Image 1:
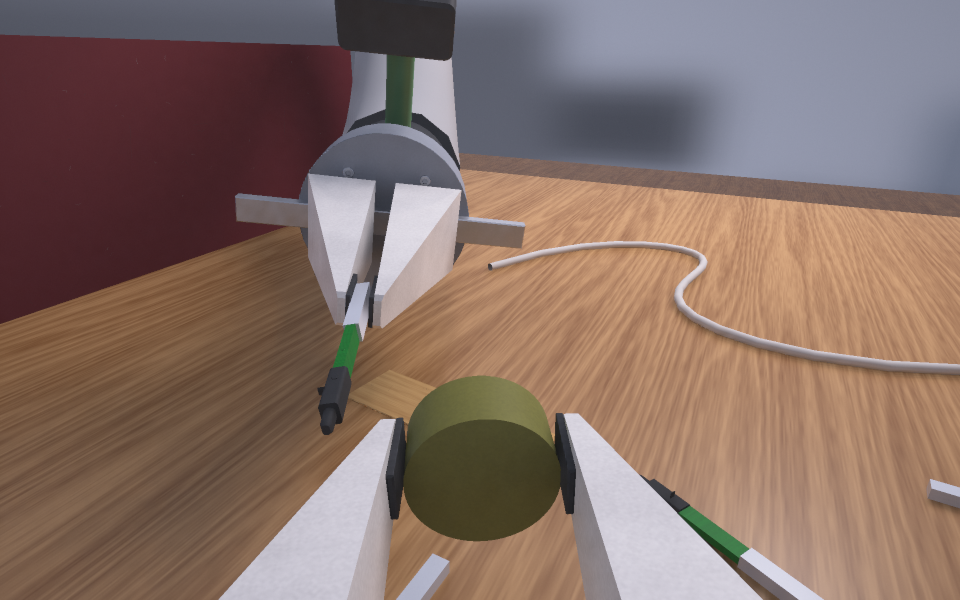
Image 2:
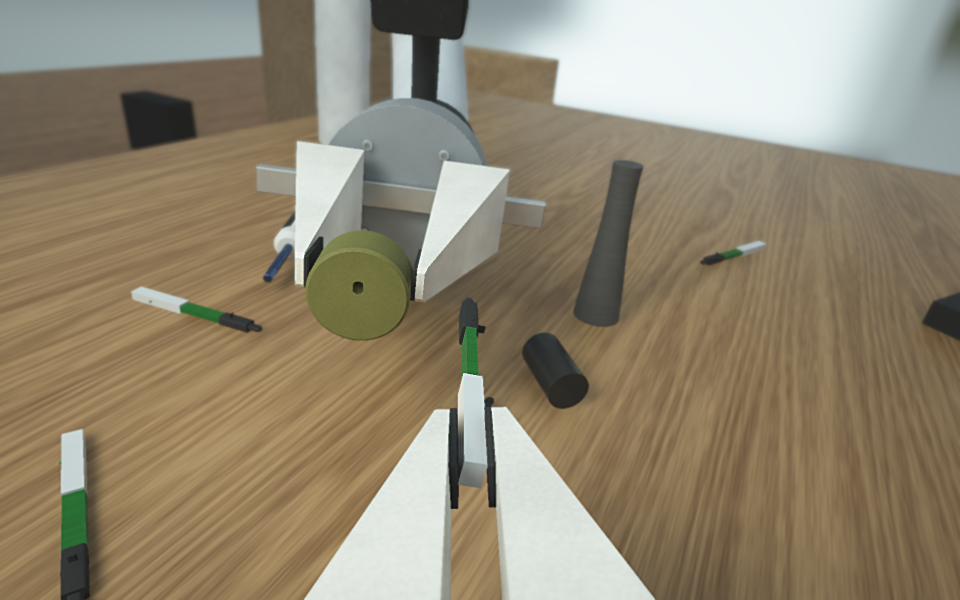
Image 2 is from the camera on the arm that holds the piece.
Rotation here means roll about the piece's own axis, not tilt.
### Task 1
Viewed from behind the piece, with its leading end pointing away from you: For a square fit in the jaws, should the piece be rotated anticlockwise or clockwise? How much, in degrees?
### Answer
Anticlockwise, 14 degrees

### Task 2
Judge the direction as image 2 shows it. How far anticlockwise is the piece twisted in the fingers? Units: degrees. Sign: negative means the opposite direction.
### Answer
-14
